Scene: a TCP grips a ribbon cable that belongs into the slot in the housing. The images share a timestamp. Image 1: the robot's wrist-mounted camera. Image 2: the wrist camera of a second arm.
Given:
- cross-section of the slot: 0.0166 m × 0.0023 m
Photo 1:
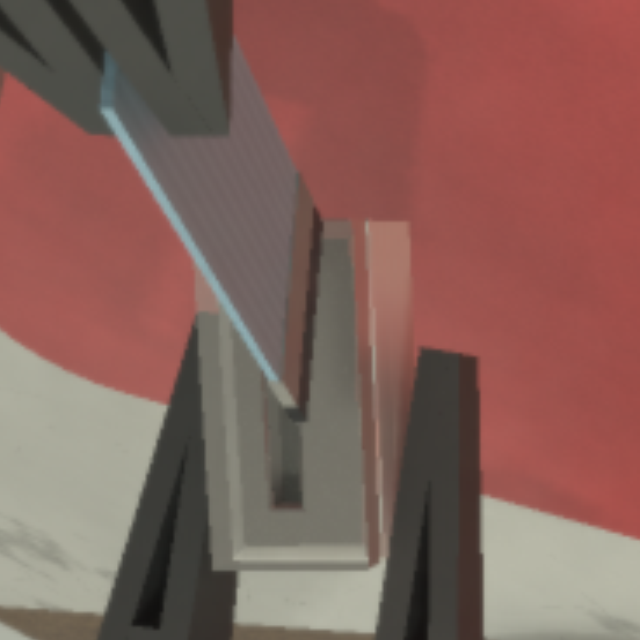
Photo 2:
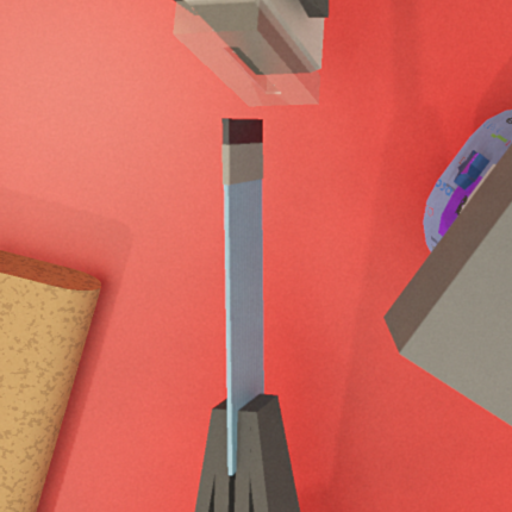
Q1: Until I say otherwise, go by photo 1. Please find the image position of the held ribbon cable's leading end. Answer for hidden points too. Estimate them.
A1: (308, 321)
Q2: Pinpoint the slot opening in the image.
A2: (280, 398)
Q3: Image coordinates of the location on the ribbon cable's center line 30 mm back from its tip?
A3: (224, 164)
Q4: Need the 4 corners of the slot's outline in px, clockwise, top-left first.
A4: (259, 287), (289, 287), (301, 506), (272, 506)
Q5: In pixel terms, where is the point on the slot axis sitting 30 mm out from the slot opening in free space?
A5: (169, 427)
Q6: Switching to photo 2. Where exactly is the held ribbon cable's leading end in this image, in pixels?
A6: (243, 118)
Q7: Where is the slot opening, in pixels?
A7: (252, 72)
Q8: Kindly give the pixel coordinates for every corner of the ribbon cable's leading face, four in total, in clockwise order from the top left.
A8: (221, 117), (256, 118), (263, 118), (228, 118)
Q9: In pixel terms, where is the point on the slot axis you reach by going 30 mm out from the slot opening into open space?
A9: (237, 265)
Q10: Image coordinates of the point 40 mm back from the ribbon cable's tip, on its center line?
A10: (246, 362)
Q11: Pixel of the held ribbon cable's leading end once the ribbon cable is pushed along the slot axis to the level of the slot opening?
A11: (246, 88)
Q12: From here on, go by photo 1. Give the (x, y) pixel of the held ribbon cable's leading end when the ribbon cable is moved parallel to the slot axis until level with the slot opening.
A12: (323, 319)
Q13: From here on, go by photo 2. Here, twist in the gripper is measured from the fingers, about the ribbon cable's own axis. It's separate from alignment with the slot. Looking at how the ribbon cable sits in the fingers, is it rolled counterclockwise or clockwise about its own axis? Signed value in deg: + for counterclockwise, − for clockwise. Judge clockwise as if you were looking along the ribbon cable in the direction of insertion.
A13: -3
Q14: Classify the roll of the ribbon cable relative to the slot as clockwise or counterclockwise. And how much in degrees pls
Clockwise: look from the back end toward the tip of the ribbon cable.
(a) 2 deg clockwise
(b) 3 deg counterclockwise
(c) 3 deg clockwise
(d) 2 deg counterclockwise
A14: c
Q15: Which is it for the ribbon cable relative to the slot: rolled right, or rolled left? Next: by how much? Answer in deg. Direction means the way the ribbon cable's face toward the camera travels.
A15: right, 3 deg
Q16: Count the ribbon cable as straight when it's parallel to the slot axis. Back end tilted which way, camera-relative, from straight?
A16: Away from the camera.
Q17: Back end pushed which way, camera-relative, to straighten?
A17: Toward the camera.
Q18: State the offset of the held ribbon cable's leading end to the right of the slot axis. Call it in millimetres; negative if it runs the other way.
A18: -0.8
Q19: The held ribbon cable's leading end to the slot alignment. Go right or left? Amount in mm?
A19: right, 0.8 mm
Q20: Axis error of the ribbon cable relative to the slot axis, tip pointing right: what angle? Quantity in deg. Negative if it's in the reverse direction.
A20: -5
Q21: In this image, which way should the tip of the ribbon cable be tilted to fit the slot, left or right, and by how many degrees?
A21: Right, 5 degrees
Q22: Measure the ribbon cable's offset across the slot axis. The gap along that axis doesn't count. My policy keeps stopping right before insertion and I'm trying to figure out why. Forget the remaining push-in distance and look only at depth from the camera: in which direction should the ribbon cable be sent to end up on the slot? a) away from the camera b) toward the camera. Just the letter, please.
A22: b
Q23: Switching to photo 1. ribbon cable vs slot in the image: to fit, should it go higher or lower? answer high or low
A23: low
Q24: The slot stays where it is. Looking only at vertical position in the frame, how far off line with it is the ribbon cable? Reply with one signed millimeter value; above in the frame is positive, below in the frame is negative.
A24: +5.9 mm
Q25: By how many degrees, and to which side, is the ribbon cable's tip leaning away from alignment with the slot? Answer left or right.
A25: 3 degrees, left
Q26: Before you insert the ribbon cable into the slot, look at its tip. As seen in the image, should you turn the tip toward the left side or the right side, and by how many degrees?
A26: The right side, 3 degrees
